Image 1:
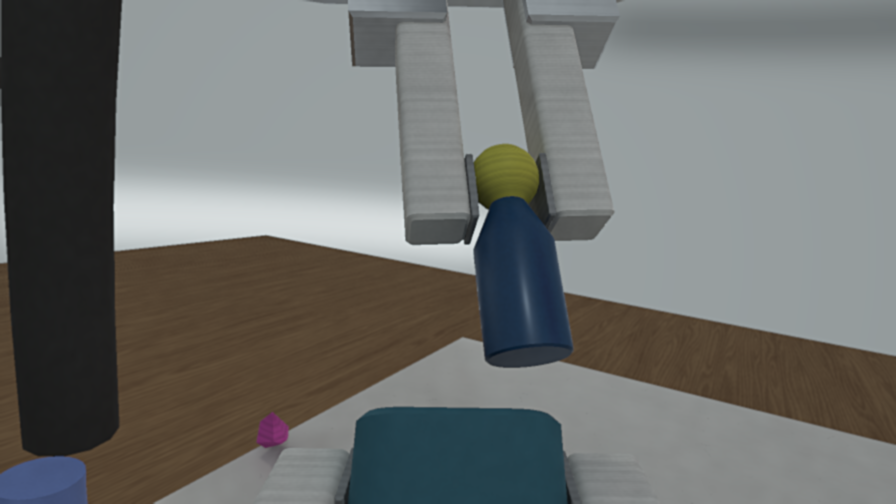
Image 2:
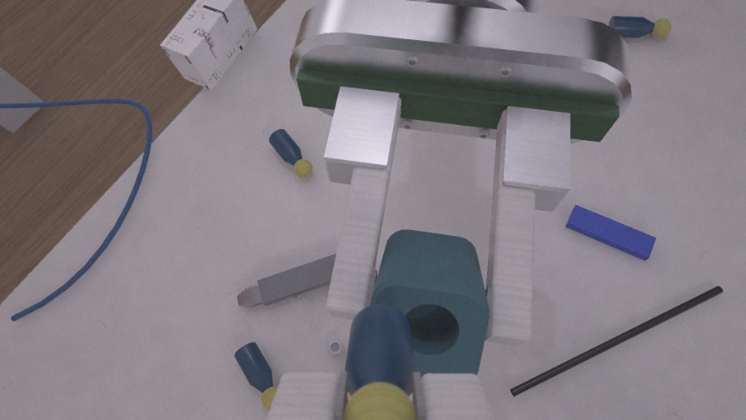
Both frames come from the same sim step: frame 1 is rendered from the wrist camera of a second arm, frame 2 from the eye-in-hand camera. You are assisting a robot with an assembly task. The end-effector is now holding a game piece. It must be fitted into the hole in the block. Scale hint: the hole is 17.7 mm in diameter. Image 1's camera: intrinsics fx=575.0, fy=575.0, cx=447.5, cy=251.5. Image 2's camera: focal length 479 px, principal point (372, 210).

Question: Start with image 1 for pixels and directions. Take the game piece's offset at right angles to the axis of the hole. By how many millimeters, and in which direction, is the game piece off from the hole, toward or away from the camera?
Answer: 3 mm toward the camera
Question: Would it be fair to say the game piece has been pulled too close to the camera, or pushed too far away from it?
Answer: pulled
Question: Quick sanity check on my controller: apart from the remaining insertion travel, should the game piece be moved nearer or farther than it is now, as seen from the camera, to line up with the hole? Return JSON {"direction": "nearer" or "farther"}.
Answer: {"direction": "farther"}
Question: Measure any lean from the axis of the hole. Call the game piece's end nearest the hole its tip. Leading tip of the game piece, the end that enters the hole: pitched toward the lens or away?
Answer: Away
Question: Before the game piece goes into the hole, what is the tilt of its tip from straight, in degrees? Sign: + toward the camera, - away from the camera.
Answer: -6°
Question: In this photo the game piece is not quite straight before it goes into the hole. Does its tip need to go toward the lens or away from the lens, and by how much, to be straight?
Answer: Toward the lens, 6°
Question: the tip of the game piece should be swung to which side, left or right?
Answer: left
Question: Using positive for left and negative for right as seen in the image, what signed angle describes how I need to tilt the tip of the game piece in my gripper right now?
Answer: 5°
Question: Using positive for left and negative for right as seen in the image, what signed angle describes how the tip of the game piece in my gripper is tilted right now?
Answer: -5°
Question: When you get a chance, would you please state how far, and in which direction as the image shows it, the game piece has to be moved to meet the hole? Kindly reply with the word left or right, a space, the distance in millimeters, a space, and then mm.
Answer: left 15 mm
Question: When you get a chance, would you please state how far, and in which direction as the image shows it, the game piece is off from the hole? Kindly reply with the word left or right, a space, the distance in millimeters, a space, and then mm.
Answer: right 15 mm
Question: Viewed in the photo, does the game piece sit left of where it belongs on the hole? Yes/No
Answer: No
